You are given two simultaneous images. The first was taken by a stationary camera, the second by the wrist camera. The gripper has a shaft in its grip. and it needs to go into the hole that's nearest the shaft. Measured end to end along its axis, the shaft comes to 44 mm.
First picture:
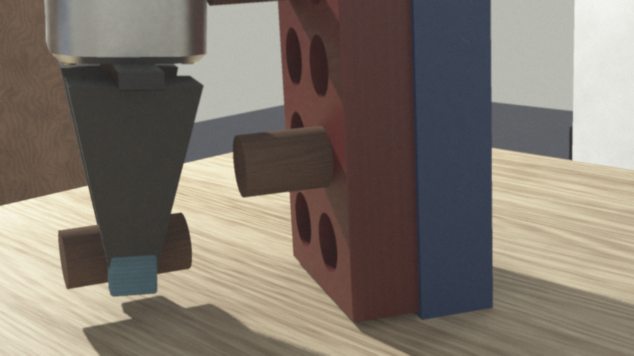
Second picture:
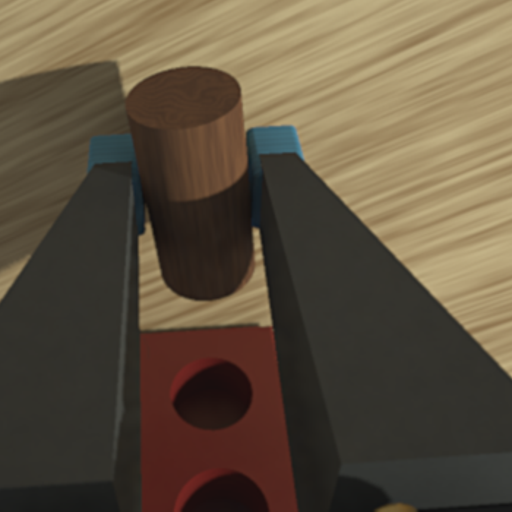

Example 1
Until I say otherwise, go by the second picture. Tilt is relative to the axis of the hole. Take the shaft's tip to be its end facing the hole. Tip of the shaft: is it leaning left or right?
Right.
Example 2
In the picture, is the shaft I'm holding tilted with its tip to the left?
No
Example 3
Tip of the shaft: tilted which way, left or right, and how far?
5° to the right
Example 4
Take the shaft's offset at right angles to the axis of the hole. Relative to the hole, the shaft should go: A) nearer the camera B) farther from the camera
A
